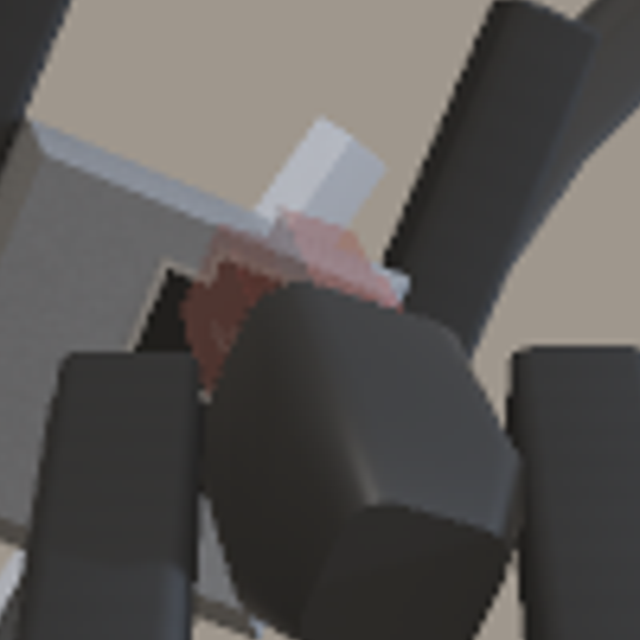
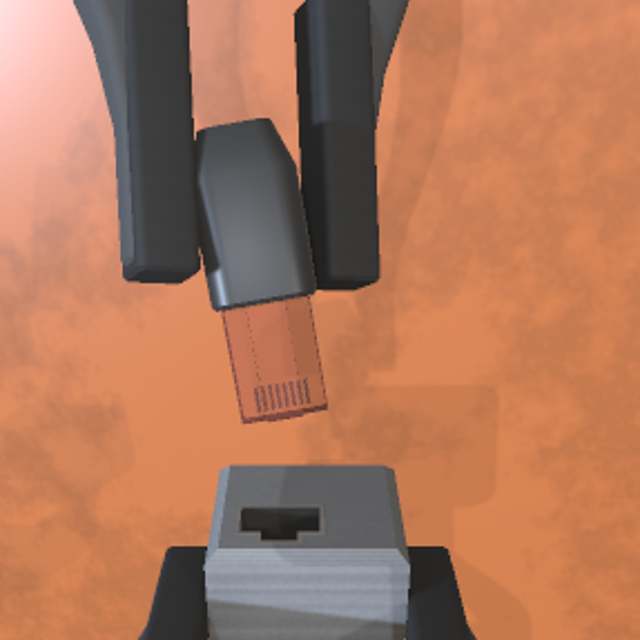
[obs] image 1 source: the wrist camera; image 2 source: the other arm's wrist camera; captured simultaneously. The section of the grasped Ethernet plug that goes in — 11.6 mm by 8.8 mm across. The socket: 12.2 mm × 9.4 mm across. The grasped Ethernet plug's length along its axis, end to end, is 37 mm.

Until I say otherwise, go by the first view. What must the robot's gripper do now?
Swing the grasped Ethernet plug's back end 21° toward the top of the picture, pivoting on its leading end. Twist it 3° clockwise, as seen from its back end. Shift the grasped Ethernet plug 1.1 mm to the left and 5.4 mm toward the bottom of the picture. Then guide it straight in.
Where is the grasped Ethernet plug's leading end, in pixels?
[283, 292]
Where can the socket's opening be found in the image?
[227, 347]
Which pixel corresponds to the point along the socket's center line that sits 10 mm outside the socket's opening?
[245, 361]
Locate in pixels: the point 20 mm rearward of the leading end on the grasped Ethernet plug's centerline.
[342, 439]
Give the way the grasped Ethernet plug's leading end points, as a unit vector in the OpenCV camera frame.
[-0.20, -0.43, 0.88]
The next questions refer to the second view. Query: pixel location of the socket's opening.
[280, 519]
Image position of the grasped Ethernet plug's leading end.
[285, 414]
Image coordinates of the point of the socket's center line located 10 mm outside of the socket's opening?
[279, 462]
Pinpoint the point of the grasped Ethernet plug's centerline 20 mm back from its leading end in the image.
[258, 264]
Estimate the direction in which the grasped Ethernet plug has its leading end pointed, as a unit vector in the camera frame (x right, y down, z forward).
[0.17, 0.96, 0.23]
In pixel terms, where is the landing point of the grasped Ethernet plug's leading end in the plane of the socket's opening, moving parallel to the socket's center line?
[287, 539]
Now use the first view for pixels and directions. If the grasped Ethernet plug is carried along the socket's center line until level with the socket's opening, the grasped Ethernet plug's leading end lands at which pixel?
[241, 271]
